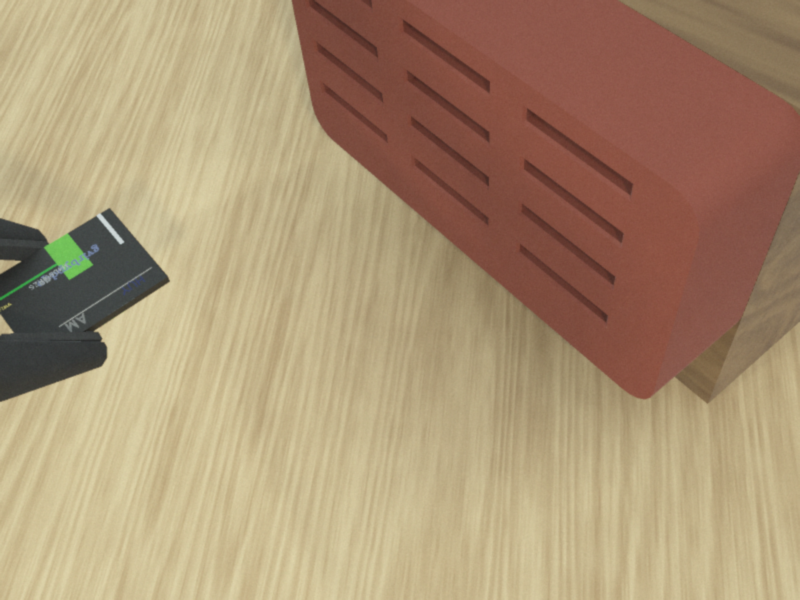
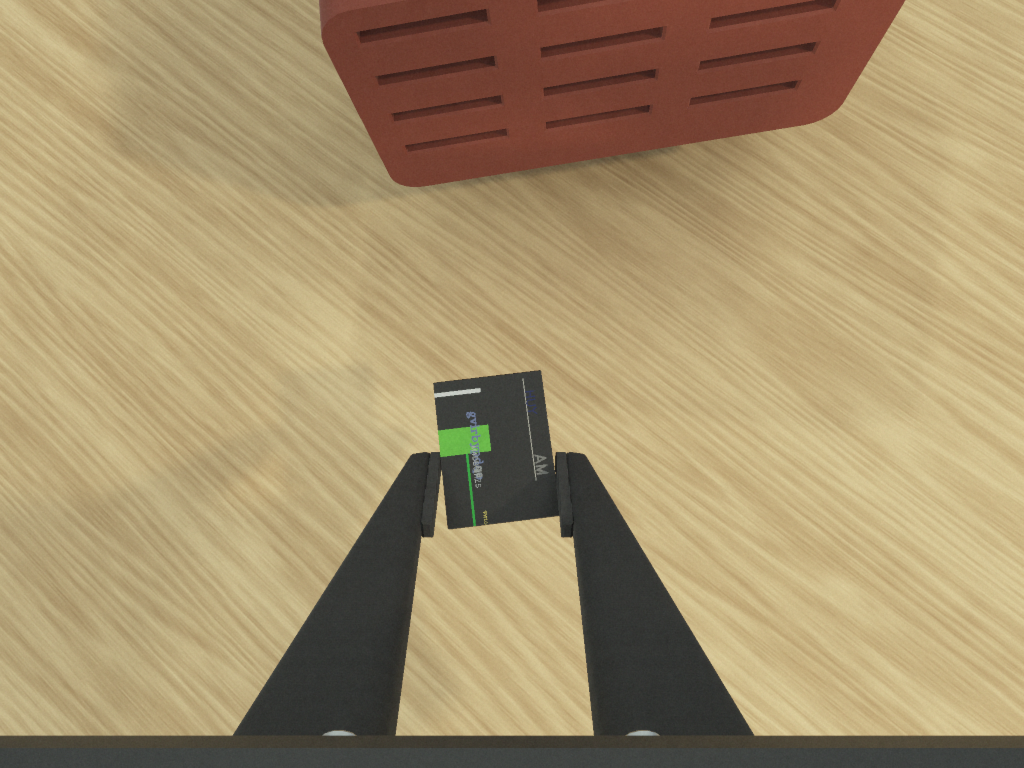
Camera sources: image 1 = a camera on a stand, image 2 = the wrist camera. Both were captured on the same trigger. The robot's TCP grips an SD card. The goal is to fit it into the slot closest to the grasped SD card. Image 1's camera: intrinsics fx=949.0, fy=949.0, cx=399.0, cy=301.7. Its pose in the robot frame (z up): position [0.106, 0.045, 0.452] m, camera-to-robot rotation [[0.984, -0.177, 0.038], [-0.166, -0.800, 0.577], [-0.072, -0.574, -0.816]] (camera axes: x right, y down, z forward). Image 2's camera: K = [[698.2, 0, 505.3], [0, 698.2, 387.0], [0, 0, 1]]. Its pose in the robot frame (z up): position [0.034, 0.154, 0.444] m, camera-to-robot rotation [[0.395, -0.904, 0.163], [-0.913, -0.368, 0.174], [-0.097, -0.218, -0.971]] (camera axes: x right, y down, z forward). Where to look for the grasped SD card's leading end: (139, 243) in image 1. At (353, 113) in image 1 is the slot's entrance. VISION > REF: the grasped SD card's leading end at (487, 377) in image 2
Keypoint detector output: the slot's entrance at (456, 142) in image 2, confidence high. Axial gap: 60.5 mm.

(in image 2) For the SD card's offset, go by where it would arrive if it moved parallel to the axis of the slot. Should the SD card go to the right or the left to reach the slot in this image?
The left

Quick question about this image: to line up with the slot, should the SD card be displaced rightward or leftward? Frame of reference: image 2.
It should be displaced leftward.

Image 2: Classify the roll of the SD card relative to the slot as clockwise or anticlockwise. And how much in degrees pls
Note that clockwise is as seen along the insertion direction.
5.4 degrees clockwise

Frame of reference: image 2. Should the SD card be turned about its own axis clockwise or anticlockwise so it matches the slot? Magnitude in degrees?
5.4 degrees anticlockwise

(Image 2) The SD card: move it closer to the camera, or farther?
Farther
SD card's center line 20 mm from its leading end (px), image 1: (59, 294)
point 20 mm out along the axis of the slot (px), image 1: (287, 155)
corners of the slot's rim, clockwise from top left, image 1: (321, 82), (385, 135), (386, 145), (323, 92)
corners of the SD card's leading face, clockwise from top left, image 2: (433, 382), (541, 369), (540, 372), (434, 384)
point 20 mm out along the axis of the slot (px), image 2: (464, 216)
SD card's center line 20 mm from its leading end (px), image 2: (497, 466)
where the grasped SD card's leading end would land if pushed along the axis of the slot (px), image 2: (458, 136)
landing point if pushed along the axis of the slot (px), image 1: (354, 108)
